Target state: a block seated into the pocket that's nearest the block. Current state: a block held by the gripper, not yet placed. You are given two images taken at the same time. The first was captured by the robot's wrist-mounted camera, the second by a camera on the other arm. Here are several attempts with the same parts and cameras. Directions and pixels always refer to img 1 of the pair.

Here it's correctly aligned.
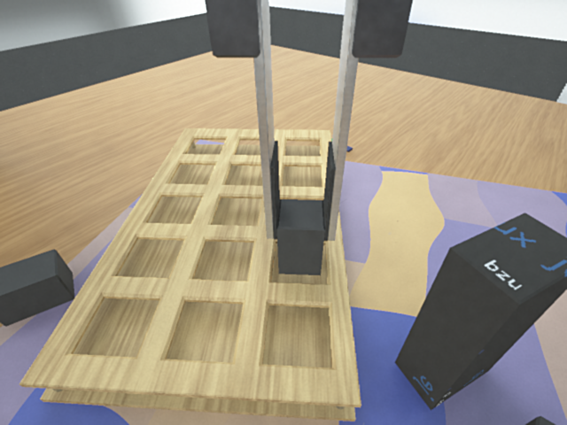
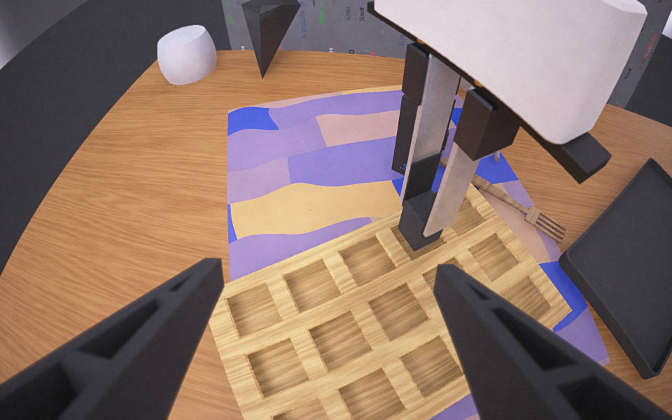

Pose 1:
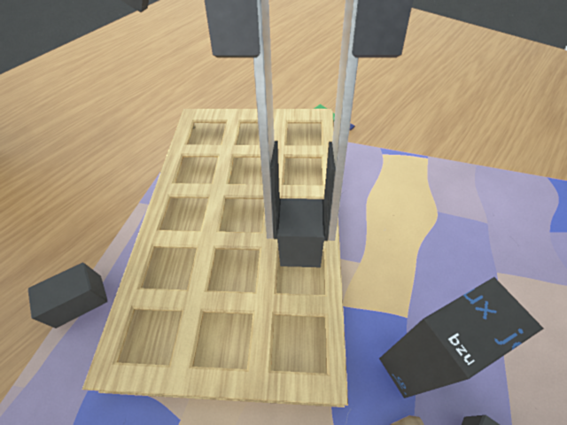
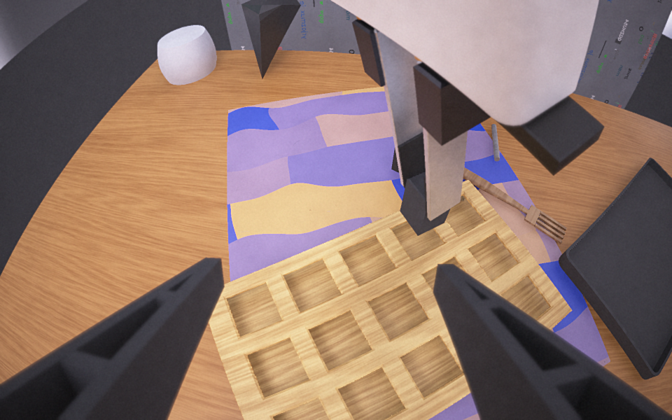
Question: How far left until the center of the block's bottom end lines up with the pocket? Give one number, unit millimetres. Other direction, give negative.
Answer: -0.2

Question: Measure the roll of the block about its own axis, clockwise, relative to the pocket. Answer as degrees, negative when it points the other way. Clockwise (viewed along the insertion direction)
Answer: 0

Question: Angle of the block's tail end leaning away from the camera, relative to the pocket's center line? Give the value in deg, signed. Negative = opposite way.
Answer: 0

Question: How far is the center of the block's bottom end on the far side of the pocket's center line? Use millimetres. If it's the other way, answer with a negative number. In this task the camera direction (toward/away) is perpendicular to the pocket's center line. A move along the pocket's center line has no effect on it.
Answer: 2.0
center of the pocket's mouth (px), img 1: [301, 270]
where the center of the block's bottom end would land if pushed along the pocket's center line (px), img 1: [300, 267]
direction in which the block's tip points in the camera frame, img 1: [0.04, 0.57, 0.82]

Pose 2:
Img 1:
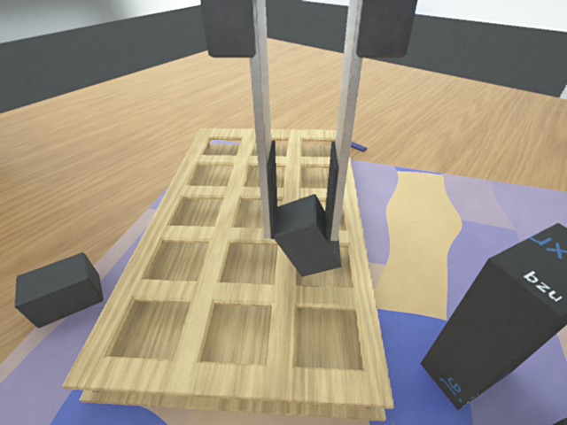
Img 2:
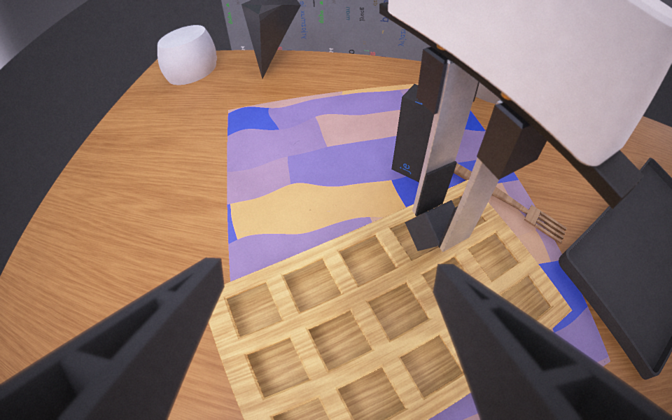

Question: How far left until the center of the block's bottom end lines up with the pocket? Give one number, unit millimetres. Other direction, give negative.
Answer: -2.0

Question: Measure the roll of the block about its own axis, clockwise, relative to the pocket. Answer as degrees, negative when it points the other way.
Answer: 0

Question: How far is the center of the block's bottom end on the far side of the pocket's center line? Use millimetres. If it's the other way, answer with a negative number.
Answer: -1.7
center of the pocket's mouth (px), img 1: [324, 263]
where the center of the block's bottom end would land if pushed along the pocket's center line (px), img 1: [320, 265]
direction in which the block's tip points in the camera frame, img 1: [0.45, 0.68, 0.57]

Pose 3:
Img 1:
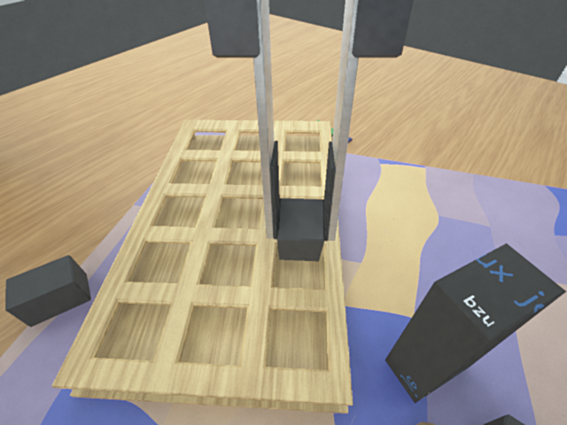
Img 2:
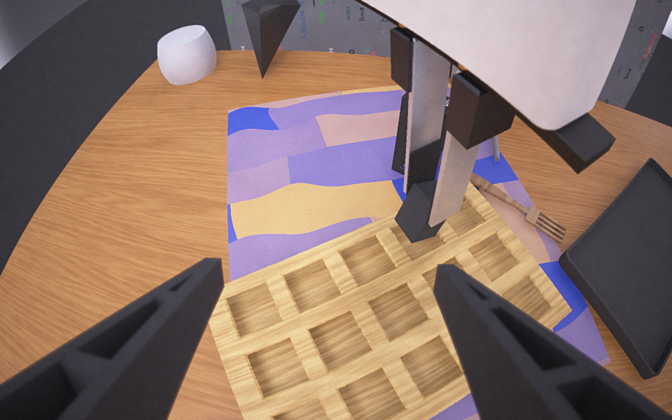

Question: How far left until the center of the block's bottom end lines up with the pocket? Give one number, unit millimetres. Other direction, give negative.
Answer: -0.3

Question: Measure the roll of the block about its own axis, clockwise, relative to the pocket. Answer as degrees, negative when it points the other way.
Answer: 0

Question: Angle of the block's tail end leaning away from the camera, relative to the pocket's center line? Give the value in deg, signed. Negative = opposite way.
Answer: -18

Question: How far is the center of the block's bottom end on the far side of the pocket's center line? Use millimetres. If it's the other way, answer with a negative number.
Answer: 6.0
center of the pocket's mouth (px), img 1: [299, 264]
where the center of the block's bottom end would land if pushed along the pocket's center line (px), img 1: [299, 255]
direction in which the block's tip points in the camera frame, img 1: [0.02, 0.42, 0.91]
